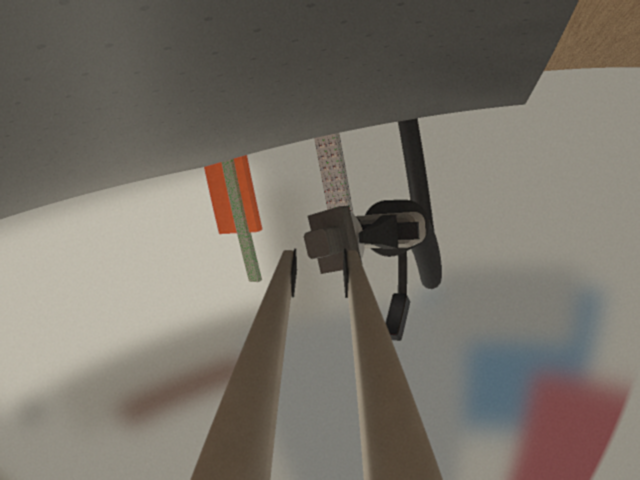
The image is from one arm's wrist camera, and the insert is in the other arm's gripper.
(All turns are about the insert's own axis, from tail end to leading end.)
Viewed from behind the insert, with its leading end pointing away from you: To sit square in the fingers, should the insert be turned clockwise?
no

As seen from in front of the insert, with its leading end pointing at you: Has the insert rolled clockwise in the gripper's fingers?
no

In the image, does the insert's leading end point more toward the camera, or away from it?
toward

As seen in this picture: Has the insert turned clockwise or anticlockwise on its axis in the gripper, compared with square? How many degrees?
anticlockwise, 9.9 deg
